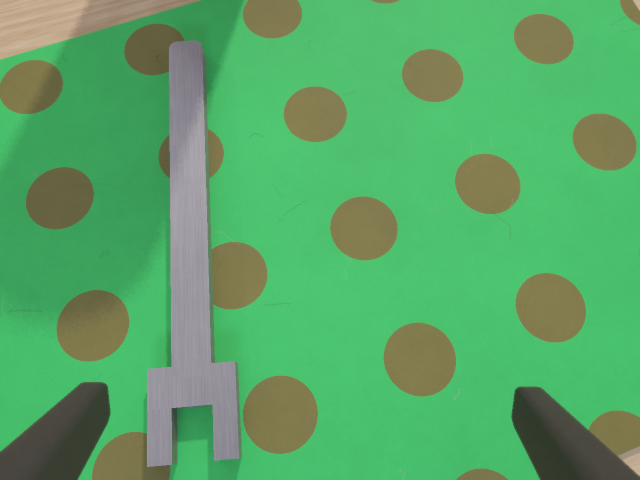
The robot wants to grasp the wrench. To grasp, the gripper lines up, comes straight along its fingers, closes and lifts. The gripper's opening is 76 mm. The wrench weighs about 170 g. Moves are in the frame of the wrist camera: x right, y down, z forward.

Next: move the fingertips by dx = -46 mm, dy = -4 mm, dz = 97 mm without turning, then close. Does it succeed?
Yes

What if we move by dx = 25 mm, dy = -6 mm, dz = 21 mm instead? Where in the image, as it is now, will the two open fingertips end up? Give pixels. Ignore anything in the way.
(257, 348) and (592, 352)

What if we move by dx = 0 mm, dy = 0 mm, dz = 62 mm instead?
(187, 341) and (442, 343)

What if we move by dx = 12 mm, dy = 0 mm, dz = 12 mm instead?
(190, 382) and (551, 385)

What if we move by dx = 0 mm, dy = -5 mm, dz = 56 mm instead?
(182, 326) and (446, 329)

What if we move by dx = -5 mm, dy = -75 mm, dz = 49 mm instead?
(157, 75) and (433, 80)
